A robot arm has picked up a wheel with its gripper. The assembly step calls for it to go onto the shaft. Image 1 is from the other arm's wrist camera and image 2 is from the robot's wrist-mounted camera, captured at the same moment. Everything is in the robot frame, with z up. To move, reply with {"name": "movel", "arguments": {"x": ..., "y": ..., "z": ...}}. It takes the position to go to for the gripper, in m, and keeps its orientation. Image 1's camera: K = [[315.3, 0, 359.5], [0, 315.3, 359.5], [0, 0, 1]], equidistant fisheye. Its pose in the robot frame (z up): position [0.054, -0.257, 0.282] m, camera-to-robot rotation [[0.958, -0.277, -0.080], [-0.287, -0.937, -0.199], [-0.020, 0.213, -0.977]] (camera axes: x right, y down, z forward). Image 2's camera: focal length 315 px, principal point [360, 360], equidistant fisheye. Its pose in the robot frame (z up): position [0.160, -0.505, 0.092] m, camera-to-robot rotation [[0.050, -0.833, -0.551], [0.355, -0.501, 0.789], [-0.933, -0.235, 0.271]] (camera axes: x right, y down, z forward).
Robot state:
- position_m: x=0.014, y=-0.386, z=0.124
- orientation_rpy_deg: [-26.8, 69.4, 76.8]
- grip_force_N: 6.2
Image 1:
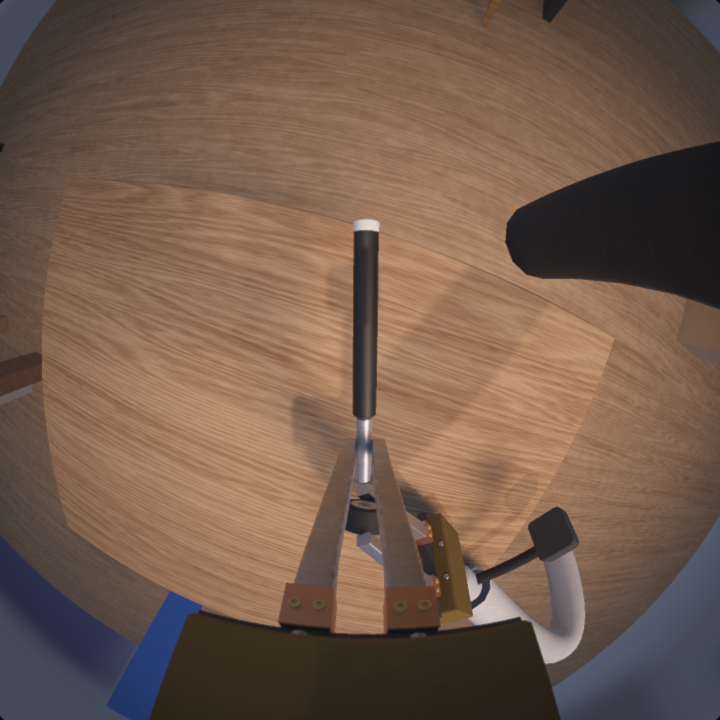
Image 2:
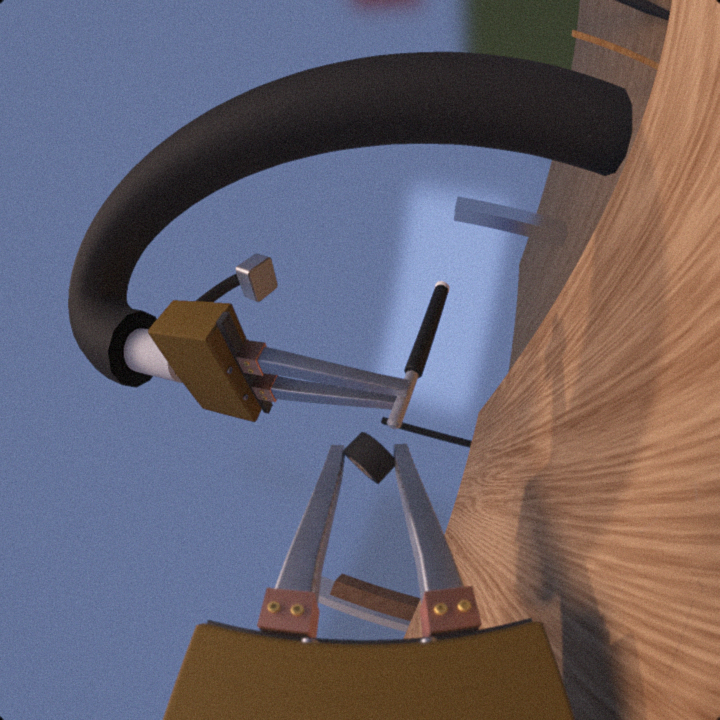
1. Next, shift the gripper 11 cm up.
{"name": "movel", "arguments": {"x": 0.014, "y": -0.386, "z": 0.234}}
